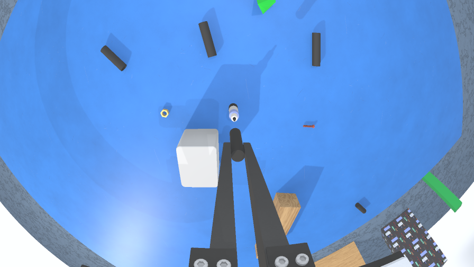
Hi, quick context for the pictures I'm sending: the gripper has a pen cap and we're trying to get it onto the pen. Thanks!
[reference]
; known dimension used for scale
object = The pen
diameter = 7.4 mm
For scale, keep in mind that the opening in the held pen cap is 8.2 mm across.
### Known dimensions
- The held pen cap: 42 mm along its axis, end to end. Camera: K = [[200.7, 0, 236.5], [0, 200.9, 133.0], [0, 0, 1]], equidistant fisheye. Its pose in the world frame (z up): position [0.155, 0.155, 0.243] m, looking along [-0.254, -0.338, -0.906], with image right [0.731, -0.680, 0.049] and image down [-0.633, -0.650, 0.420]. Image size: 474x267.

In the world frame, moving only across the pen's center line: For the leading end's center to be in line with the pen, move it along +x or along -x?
+x
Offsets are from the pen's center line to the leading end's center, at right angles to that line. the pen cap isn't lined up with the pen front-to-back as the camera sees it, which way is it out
back, away from the camera
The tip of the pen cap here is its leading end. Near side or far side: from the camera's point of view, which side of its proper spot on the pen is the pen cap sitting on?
Far side
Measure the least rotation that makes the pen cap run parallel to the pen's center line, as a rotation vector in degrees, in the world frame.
[0, 0, 0]
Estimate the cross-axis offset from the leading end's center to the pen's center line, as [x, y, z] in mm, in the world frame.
[2.7, 2.4, 0.0]
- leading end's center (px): [235, 133]
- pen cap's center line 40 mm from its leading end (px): [237, 154]
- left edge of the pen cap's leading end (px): [229, 133]
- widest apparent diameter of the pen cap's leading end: 11 px
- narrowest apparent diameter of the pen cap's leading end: 10 px
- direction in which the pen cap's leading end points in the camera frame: [-0.06, -0.42, 0.91]
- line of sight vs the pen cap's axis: 25 degrees
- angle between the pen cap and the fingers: 1 degree
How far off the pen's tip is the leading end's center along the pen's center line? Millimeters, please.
Can't tell exactly from this far: probably 7 to 30 mm. A closer look would settle it.
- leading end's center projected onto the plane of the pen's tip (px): [234, 123]
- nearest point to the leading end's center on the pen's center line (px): [235, 129]
